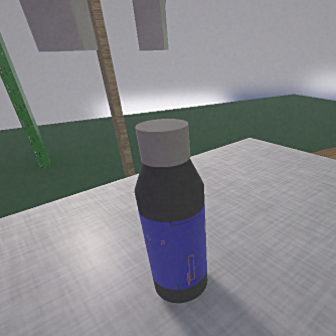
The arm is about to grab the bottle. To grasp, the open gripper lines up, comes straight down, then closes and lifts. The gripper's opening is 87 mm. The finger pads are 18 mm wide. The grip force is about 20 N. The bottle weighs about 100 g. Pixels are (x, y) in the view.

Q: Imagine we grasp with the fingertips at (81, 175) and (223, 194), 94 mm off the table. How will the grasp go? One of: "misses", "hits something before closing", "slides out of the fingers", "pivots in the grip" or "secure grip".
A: slides out of the fingers
